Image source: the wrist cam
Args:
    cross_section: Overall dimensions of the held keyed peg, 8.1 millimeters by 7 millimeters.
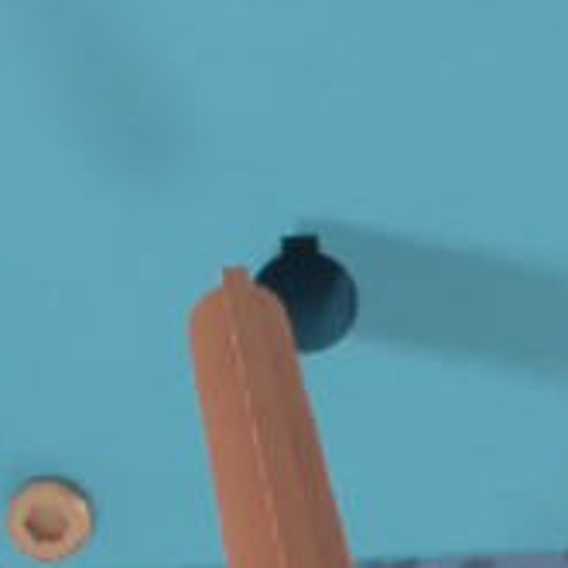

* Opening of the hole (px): [303, 302]
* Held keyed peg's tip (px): [236, 326]
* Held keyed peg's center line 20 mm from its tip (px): [265, 459]
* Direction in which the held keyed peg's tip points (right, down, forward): [-0.12, -0.34, 0.93]
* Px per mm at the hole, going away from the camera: 13.0
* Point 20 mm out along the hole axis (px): [299, 401]
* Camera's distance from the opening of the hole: 20.2 cm
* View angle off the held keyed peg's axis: 25°
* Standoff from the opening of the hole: 11.5 mm
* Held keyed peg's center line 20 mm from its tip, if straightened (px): [225, 436]
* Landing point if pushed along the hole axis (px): [242, 273]

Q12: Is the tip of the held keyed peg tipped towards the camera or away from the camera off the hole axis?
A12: Towards

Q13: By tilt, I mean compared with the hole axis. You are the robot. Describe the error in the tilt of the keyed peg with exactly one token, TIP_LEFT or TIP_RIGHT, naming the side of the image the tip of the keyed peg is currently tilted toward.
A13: TIP_LEFT

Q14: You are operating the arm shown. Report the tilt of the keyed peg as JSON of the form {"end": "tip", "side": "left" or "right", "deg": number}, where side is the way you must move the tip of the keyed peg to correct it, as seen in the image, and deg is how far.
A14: {"end": "tip", "side": "right", "deg": 7}

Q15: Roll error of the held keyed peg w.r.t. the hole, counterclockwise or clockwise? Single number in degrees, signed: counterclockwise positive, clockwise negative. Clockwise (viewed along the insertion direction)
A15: -1

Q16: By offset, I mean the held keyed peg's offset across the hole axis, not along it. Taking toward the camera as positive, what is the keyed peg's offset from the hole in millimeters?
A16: 1.8 mm

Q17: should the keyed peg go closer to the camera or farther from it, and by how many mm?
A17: farther from the camera, 1.8 mm

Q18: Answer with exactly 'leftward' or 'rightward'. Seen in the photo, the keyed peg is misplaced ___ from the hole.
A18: leftward

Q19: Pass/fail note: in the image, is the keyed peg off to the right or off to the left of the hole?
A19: Off to the left
